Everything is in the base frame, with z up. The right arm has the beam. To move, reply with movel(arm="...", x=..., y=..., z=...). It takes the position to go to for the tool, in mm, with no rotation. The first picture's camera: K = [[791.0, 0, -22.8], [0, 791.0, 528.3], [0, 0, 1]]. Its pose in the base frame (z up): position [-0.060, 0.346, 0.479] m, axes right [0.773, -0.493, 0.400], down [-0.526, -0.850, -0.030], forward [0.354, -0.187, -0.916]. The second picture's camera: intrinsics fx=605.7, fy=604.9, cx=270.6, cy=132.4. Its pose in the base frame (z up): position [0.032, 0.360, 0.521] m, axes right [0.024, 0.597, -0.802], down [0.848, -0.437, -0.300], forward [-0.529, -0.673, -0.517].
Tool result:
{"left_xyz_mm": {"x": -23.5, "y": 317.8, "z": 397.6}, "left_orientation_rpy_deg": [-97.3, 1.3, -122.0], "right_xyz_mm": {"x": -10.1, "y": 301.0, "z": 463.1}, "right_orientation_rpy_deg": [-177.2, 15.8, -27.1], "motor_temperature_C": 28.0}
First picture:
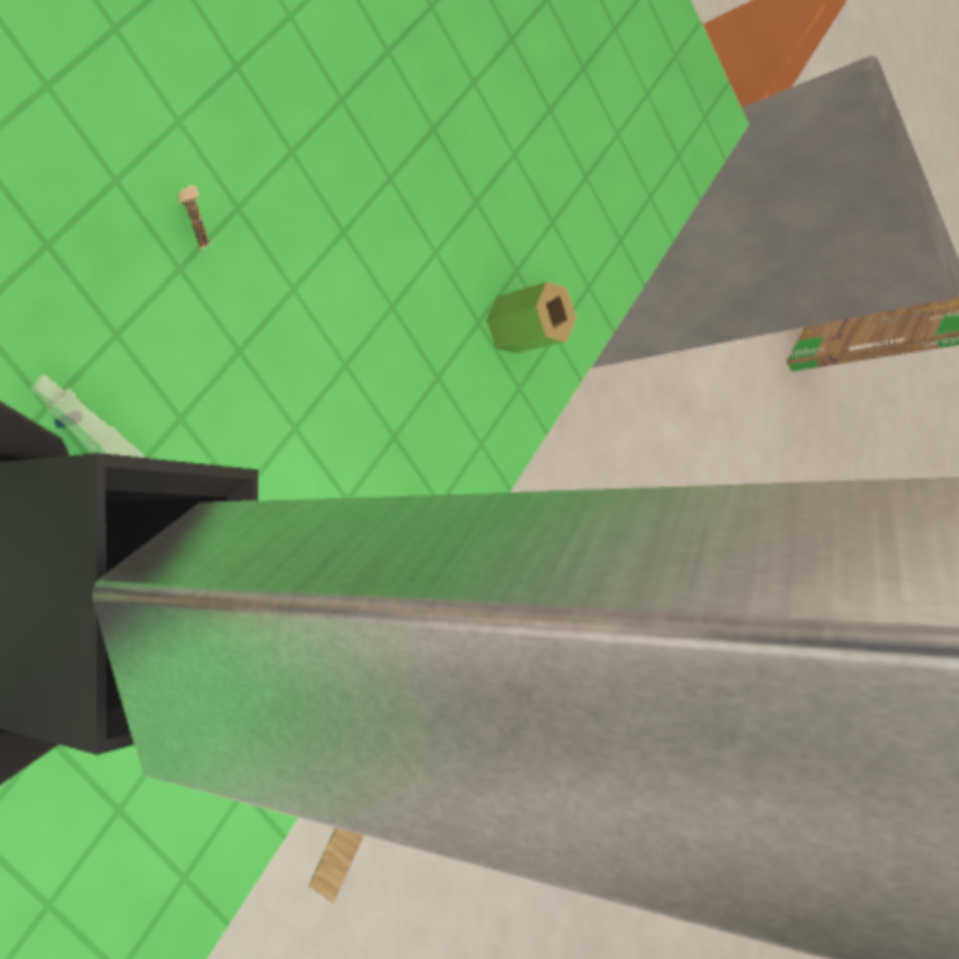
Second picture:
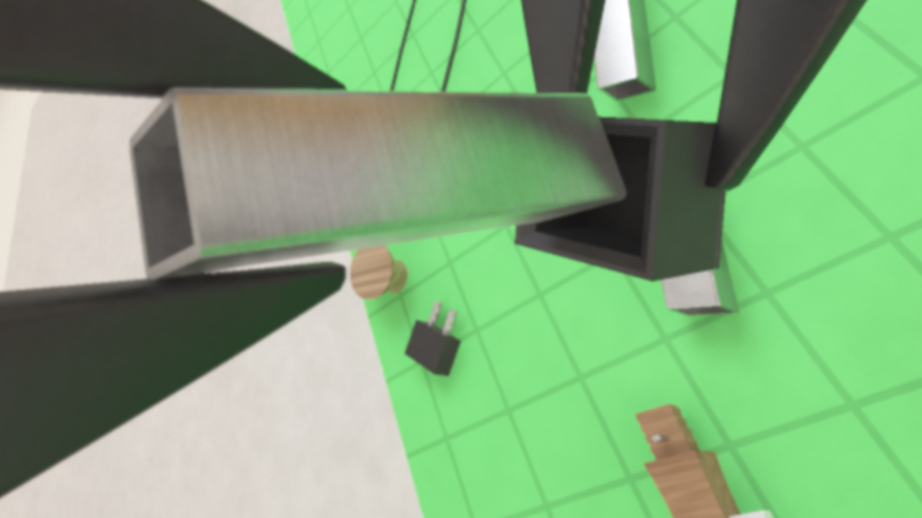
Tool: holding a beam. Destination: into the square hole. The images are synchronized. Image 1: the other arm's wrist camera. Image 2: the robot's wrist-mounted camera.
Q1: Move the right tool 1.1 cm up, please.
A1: movel(arm="right", x=-10.1, y=301.0, z=474.1)

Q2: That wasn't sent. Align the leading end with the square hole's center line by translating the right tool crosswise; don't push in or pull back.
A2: movel(arm="right", x=-4.3, y=301.2, z=461.7)
